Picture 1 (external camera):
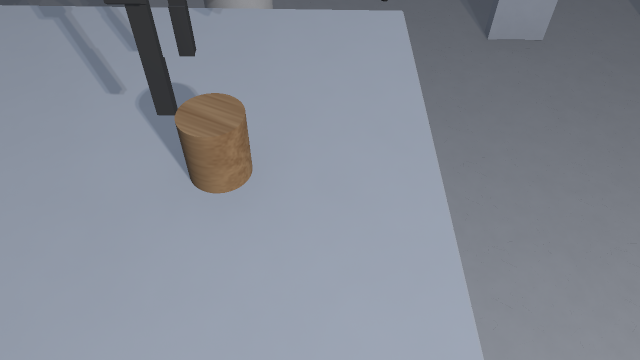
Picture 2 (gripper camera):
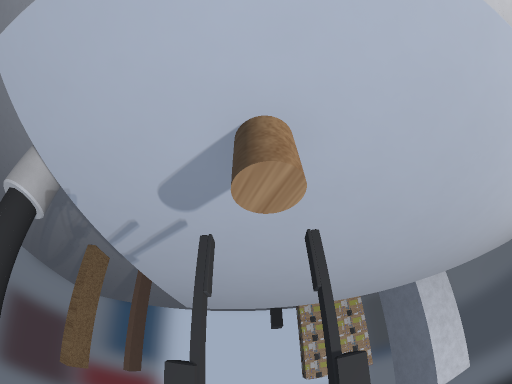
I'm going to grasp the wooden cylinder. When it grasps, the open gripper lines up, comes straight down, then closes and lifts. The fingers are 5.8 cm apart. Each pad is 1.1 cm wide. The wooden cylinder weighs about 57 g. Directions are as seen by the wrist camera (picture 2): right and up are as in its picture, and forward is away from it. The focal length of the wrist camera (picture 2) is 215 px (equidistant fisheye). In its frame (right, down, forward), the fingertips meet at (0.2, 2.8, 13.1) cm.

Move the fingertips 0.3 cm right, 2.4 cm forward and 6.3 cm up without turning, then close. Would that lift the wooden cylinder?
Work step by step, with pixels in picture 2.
Open fingertips: (223, 146) and (301, 142)
Their height above the table: 1.3 cm
Way in: clear.
The fingers overlap it by 4.1 cm from their tips.
Width at the pads: 4.6 cm
Once gripped, the pads press on it about 5° from head-on.
Weight: about 57 g
Center of mass: (266, 162), 0.7 cm horizontally from the middle of where it's gripped
The pads can hold that.
Answer: Yes.
